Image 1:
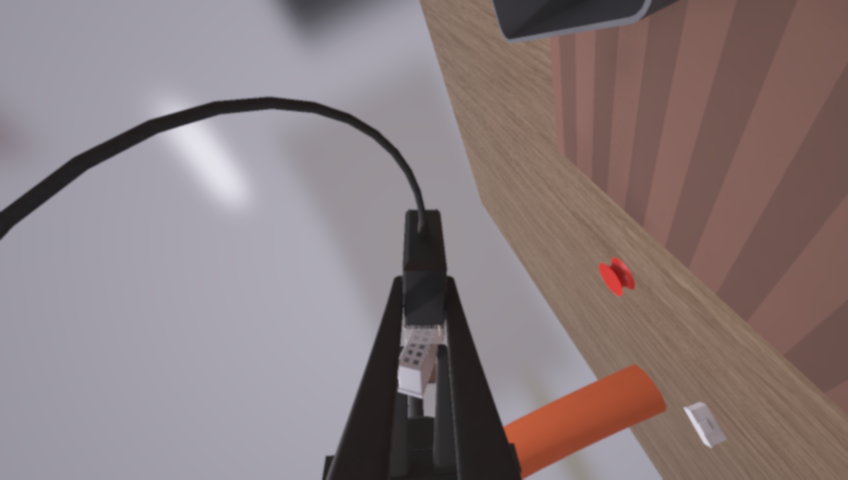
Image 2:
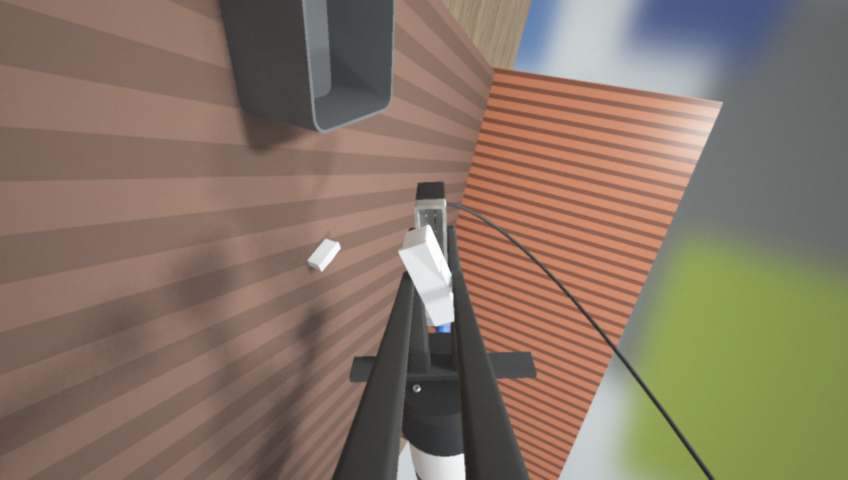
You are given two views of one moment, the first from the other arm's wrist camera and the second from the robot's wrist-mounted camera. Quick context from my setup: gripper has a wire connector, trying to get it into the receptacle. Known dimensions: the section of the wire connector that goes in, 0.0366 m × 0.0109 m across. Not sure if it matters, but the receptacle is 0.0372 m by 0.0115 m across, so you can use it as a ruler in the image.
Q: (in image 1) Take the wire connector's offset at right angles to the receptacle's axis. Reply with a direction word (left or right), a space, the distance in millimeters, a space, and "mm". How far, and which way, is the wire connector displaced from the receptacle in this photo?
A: left 0.7 mm

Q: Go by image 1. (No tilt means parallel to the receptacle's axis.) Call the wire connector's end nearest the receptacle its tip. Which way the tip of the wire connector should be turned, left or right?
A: It should be turned to the right.

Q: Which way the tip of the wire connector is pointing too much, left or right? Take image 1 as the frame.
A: It points too much to the left.

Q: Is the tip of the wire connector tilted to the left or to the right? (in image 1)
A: The tip is tilted to the left.
